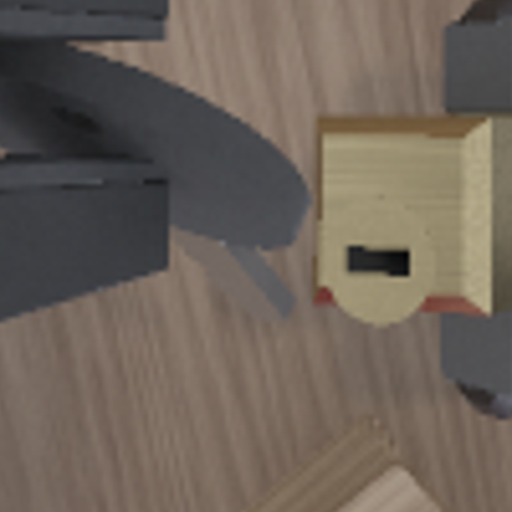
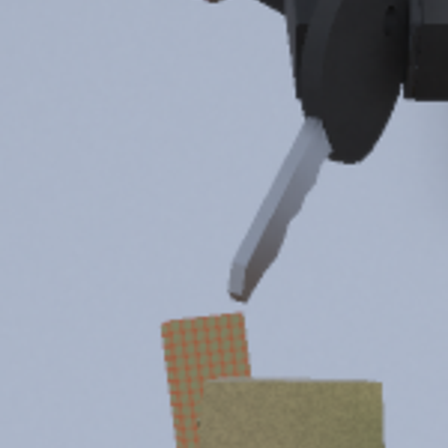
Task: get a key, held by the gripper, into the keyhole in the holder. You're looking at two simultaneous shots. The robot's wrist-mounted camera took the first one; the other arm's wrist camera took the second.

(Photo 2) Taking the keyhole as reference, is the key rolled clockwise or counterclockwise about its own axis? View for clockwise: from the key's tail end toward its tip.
clockwise
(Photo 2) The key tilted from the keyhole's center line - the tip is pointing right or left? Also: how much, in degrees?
left, 22°
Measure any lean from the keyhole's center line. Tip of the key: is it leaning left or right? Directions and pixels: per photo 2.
Left.
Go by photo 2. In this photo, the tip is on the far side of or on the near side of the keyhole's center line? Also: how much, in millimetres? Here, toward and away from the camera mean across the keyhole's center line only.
far side, 0.7 mm
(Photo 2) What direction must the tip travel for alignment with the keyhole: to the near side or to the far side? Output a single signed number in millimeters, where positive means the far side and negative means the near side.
-0.7
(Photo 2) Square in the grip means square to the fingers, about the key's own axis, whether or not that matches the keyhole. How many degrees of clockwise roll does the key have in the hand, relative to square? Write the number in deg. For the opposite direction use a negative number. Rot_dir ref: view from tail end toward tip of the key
17
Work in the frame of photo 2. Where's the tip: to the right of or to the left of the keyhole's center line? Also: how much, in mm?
left, 2.7 mm
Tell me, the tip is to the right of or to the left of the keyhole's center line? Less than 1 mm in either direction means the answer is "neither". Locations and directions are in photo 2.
left
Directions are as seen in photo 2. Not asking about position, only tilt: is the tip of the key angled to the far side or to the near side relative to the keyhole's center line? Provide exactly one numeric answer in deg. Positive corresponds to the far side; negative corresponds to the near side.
17
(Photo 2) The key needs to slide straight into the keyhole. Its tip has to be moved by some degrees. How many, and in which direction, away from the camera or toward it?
17 degrees, toward the camera.
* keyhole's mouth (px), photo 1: (378, 261)
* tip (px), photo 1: (265, 308)
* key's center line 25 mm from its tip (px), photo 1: (185, 214)
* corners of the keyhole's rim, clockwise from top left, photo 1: (346, 246), (410, 249), (410, 276), (346, 272)
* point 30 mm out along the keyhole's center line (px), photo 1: (215, 288)
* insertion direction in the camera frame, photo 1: [0.44, 0.00, 0.90]
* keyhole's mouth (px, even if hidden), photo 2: (252, 426)
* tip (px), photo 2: (237, 297)
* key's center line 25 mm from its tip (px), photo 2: (315, 144)
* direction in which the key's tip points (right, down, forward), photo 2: [-0.41, 0.87, -0.29]
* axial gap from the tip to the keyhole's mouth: 20.8 mm
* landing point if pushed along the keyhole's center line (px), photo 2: (229, 428)
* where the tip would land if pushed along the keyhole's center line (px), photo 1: (373, 287)
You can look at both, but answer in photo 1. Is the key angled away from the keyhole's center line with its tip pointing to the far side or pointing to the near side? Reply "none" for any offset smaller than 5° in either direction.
far side
